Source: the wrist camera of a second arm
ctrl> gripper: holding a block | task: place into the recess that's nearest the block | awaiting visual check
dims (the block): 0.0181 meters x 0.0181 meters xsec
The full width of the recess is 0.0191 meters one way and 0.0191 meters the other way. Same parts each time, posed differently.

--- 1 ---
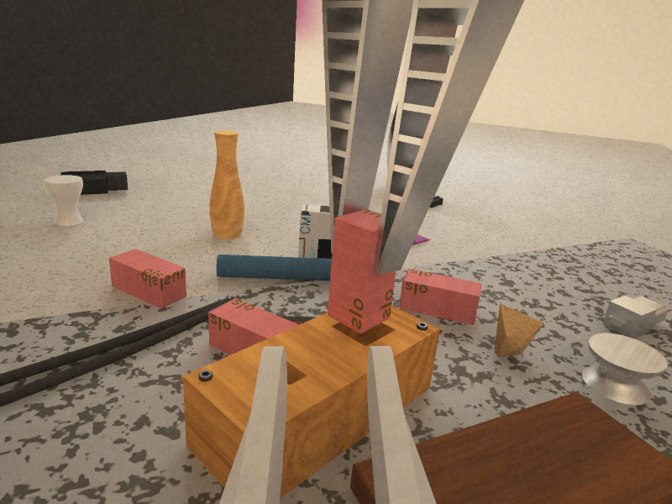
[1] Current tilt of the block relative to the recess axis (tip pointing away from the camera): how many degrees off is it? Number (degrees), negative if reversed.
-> 0

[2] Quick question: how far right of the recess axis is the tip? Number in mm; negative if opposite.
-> -2.4

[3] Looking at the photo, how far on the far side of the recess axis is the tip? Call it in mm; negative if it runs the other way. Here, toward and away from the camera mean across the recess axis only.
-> -0.7

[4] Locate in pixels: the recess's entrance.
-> [363, 328]

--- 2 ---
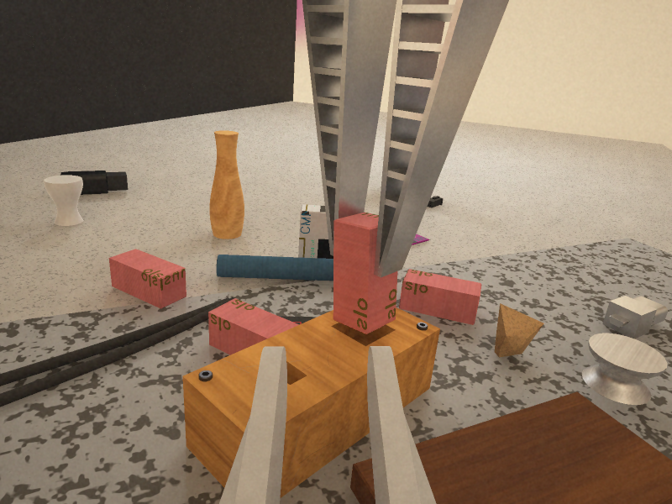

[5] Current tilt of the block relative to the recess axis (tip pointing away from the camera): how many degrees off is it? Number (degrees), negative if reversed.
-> -4

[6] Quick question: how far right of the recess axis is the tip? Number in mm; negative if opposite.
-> 0.0

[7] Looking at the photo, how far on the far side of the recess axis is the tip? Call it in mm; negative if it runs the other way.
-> 0.0

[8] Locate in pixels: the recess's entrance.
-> [363, 328]

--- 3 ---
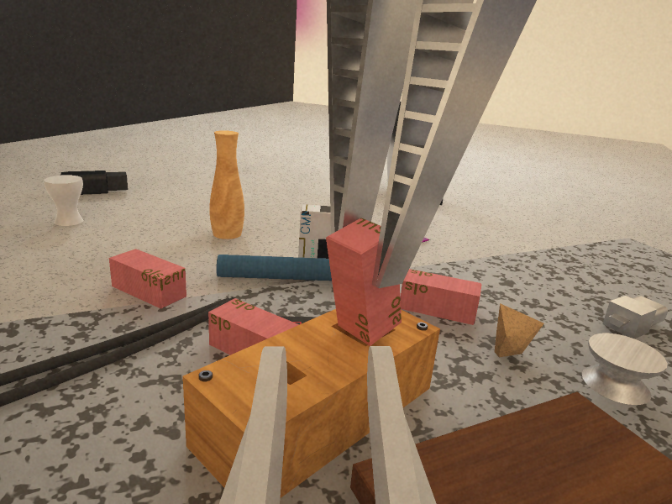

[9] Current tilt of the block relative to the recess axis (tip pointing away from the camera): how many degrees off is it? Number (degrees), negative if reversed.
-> 11

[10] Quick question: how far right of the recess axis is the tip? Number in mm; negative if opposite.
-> 2.4

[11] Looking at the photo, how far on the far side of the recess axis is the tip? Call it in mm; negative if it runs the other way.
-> -3.4

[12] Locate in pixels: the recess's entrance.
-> [363, 328]

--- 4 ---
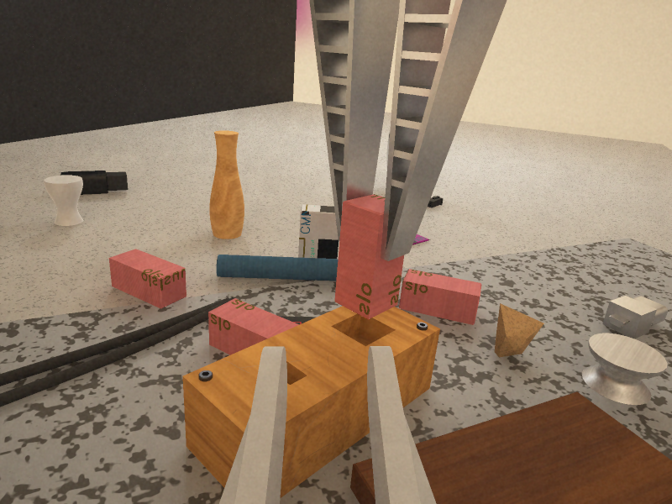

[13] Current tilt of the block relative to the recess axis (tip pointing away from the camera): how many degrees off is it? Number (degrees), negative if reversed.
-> 0

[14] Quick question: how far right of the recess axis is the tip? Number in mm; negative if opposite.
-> 0.0

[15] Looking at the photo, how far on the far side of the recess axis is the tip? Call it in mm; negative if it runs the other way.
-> 0.0

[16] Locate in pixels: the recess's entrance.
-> [363, 328]

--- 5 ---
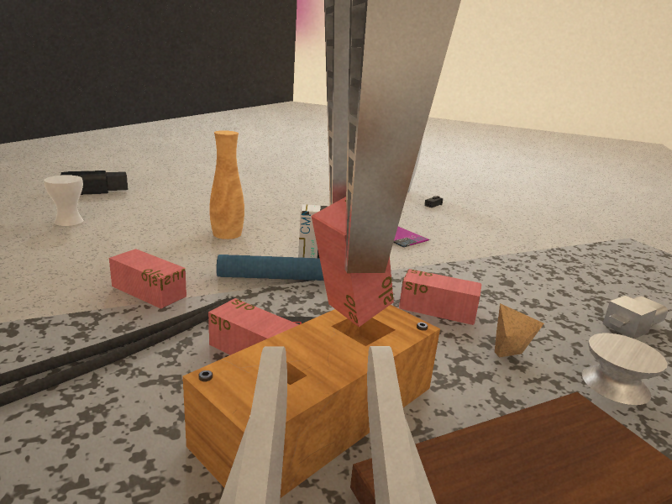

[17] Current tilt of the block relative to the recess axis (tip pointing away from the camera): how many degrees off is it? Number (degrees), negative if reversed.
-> 16

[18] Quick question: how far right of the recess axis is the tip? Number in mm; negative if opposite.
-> -2.0

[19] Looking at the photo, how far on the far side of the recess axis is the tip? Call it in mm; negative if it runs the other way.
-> -6.3

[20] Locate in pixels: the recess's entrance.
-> [363, 328]

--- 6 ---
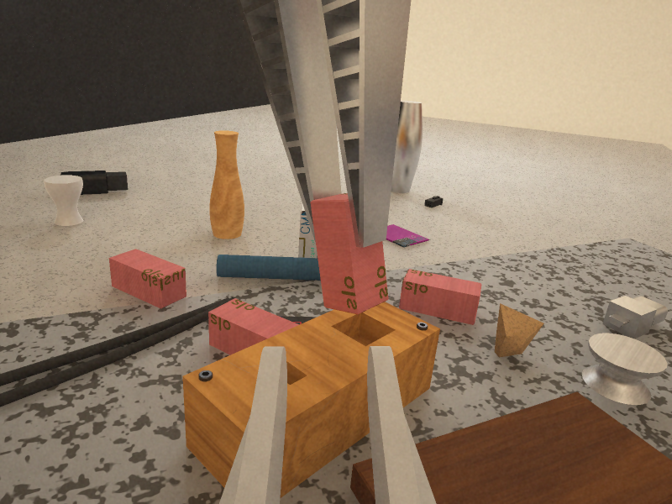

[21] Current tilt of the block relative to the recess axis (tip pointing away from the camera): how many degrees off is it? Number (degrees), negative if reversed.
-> -9

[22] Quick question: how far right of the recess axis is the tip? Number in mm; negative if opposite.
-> -3.8

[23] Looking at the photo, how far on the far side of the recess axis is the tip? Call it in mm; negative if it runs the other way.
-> -4.9

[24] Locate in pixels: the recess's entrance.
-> [363, 328]

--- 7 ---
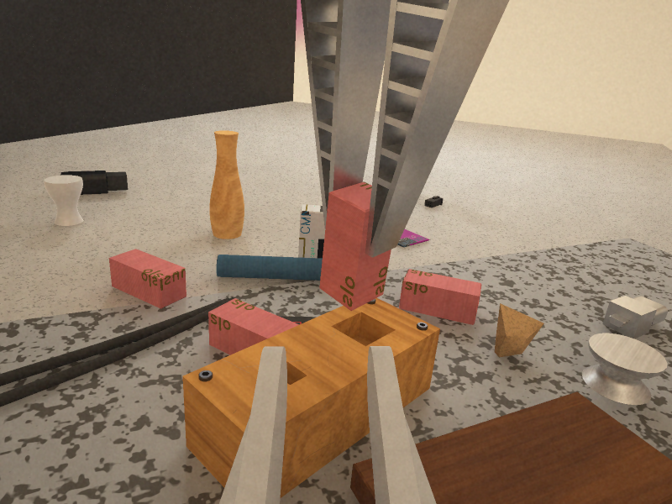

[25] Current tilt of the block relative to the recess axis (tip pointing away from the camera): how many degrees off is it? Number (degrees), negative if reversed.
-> 9

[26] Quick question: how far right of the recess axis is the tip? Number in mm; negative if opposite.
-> -6.4

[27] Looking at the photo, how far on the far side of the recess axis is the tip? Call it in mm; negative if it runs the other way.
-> -1.1

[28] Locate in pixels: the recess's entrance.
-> [363, 328]
